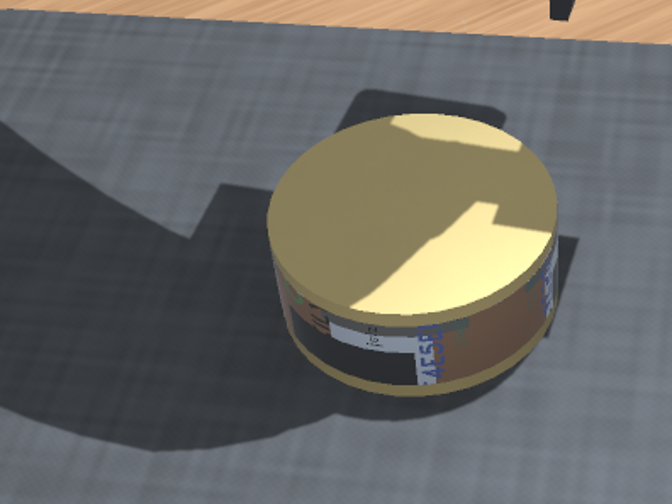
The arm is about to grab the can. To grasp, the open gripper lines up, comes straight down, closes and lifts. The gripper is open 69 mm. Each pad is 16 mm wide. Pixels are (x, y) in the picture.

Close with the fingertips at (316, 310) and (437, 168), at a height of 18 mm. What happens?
A finger hits the can on the way in.
